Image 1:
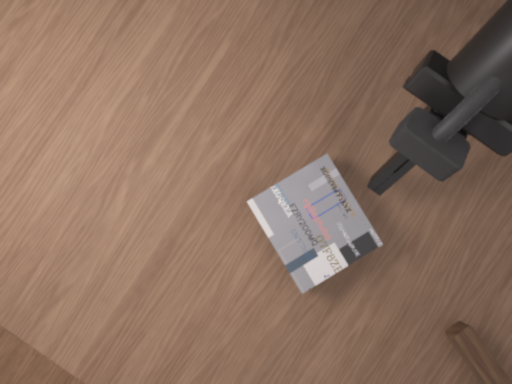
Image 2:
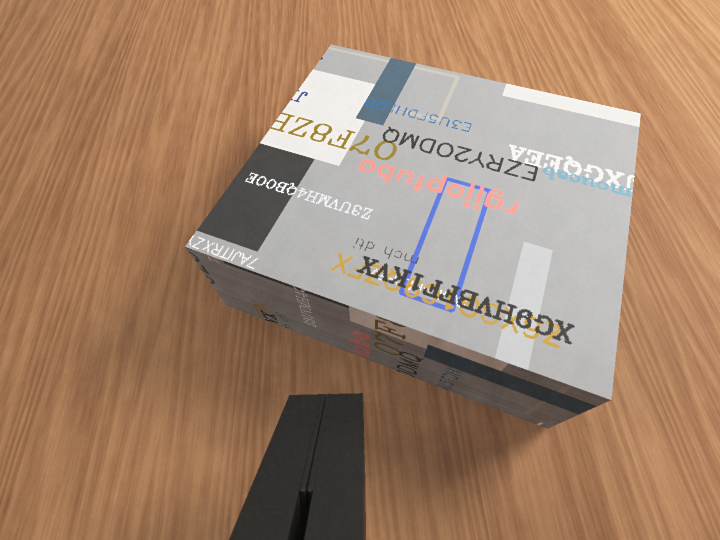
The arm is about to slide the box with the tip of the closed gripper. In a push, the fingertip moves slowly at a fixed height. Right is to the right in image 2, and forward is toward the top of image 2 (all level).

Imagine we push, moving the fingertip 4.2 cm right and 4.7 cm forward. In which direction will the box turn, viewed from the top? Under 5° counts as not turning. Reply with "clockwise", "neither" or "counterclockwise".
counterclockwise
